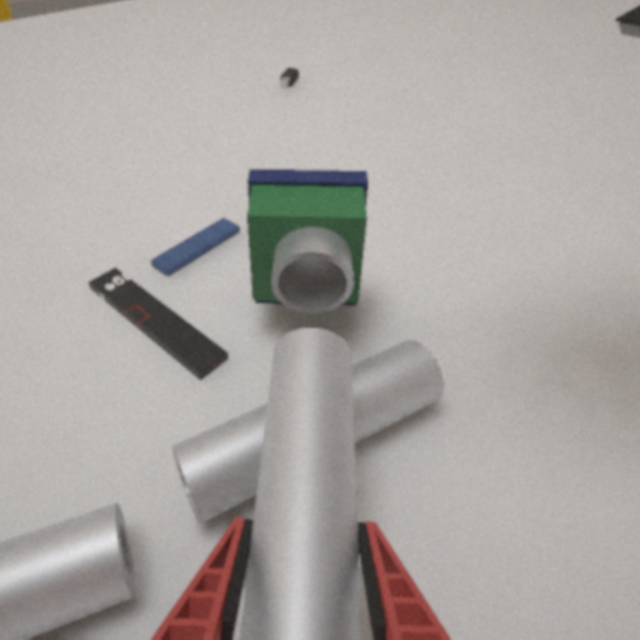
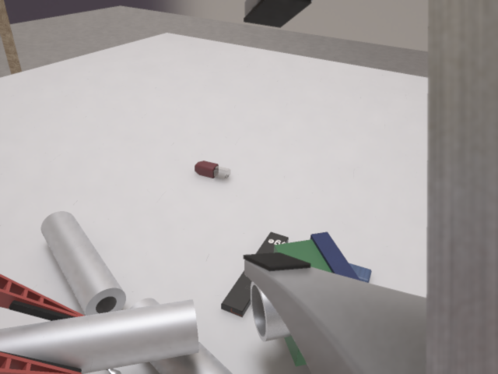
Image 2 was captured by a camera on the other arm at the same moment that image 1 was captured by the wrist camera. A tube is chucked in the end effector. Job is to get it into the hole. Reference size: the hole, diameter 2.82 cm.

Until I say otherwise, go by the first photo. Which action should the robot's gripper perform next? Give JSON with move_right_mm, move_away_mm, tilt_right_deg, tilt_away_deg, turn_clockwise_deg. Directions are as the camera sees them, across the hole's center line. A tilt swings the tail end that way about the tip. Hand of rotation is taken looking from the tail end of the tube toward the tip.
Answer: {"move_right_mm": -0.2, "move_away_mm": -2.3, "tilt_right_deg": 1, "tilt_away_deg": 0, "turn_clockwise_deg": 0}
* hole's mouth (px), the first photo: (312,284)
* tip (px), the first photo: (312,355)
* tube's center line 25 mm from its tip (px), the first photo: (309,416)
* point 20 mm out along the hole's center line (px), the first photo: (312,319)
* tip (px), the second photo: (195,325)
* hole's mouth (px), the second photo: (258,310)
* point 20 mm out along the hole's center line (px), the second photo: (223,317)
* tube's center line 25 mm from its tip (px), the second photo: (147,333)
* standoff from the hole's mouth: 35.3 mm
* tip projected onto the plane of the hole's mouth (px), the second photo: (258,313)
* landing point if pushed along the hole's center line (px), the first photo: (312,288)
